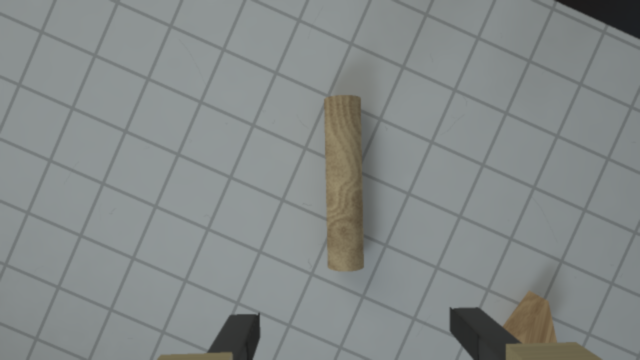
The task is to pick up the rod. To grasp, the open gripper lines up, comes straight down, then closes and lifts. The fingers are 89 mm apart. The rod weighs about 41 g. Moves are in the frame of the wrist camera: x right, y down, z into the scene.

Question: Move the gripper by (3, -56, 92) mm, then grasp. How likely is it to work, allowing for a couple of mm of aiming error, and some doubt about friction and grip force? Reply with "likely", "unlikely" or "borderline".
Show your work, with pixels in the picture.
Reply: Open fingertips: (285, 196) and (407, 192)
Their height above the table: 15 mm
Way in: clear.
The fingers overlap it by 12 mm from their tips.
Width at the pads: 25 mm
Once gripped, the pads press on it about 5° from head-on.
Weight: about 41 g
Center of mass: (344, 183), 8 mm horizontally from the middle of where it's gripped
The pads can hold that.
Answer: likely

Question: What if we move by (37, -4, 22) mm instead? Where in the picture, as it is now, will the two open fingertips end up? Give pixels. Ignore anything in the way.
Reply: (337, 300) and (504, 295)

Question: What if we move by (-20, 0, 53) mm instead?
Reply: (242, 290) and (386, 285)

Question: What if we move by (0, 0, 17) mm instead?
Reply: (265, 311) and (436, 306)

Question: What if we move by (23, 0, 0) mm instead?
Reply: (309, 324) and (498, 319)
